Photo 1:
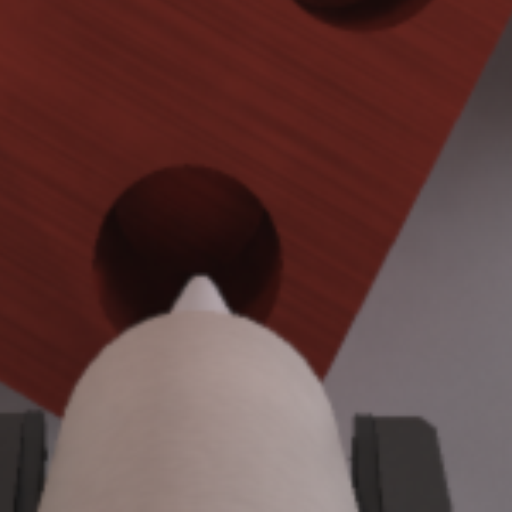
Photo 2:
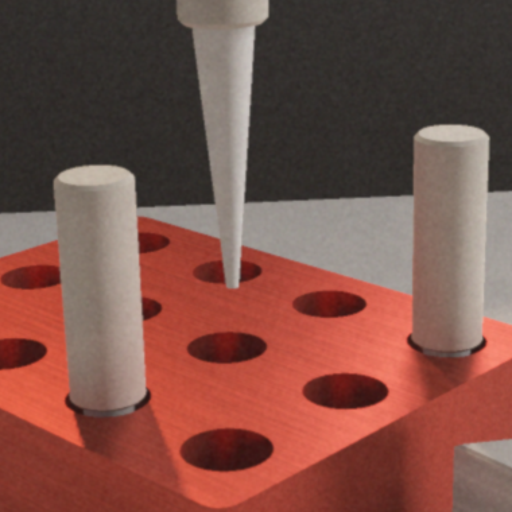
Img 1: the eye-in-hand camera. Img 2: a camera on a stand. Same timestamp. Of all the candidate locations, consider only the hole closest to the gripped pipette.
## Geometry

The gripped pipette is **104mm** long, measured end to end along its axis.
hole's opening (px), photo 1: [187, 264]
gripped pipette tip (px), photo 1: [200, 290]
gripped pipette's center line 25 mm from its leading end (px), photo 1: [199, 354]
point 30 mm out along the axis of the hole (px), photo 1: [186, 324]
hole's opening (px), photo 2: [226, 449]
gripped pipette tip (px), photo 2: [232, 286]
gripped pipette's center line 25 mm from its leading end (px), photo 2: [228, 165]
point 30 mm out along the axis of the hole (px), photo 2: [222, 313]
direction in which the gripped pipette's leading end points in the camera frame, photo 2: [0.03, 0.94, 0.34]
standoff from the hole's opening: 34.6 mm
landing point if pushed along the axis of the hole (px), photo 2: [237, 441]
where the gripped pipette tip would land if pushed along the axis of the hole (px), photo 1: [199, 227]
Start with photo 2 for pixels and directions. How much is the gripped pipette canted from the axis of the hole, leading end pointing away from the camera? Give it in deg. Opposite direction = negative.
0
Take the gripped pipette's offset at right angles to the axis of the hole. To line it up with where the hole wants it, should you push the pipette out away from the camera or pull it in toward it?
Pull in
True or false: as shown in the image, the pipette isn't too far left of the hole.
True
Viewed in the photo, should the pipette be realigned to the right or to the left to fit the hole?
Left
